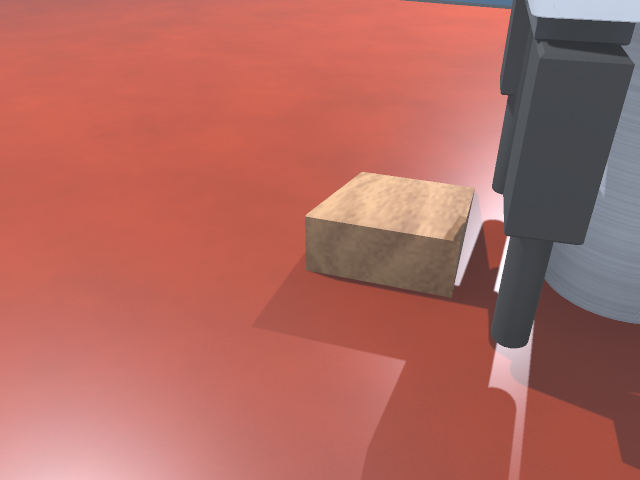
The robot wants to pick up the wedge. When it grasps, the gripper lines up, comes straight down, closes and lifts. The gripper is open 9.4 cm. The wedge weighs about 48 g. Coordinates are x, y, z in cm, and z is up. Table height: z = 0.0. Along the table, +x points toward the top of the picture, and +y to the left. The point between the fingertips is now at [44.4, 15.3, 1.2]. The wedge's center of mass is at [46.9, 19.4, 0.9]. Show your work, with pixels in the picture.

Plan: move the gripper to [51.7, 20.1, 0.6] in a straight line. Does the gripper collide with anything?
Path of the gripper's tip: [506, 248] to [371, 180]
Height above the table: 1.2 cm to 0.6 cm
After 3.9 cm, a finger hits the wedge at [434, 237].
Answer: Yes.
